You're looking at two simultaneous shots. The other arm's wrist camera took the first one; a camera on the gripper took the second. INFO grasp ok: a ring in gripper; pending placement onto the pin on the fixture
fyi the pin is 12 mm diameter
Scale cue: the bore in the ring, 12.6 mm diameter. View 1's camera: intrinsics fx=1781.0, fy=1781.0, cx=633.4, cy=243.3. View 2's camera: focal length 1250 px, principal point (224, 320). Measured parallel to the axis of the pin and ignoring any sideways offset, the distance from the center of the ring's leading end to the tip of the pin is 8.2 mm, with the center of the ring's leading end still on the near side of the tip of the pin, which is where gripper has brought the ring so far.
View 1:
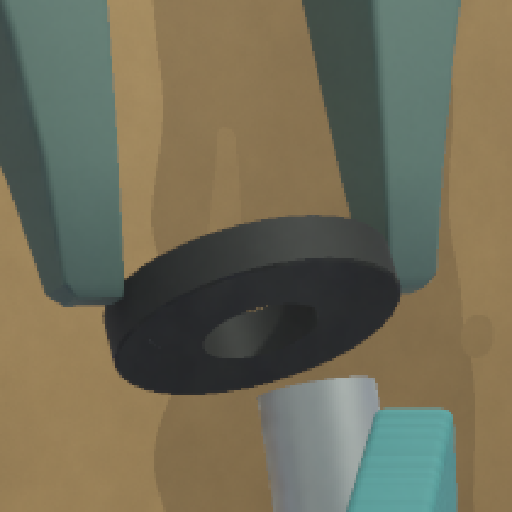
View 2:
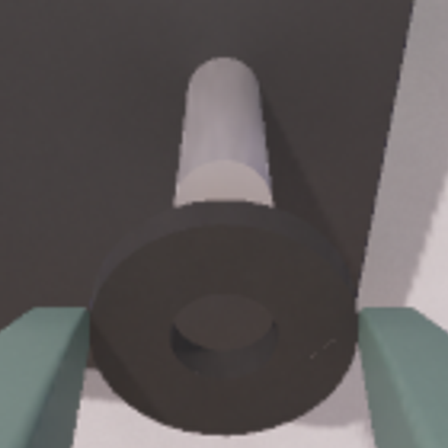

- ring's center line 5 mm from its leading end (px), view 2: (224, 335)
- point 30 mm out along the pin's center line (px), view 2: (223, 300)
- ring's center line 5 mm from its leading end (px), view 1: (250, 290)
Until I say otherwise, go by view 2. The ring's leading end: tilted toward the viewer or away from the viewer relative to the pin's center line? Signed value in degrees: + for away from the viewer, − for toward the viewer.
-15
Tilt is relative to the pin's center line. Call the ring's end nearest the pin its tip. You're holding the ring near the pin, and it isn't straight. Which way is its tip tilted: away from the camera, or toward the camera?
toward
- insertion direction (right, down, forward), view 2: [0.00, -0.39, 0.92]
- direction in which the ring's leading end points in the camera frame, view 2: [-0.01, -0.61, 0.79]
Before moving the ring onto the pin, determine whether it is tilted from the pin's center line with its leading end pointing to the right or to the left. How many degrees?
0°
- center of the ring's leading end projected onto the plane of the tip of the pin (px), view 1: (272, 407)
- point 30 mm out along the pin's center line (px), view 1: (276, 109)
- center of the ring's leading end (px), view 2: (223, 309)
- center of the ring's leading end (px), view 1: (262, 331)
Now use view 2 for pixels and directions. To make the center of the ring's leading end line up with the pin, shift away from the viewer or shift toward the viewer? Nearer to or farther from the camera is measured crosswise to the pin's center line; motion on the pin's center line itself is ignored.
toward
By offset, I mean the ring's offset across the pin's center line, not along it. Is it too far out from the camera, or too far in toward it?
Too far out from the camera, 10 mm.
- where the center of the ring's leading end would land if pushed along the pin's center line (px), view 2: (223, 283)
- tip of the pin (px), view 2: (223, 208)
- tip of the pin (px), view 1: (317, 389)
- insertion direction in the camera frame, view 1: [0.17, 0.97, -0.19]
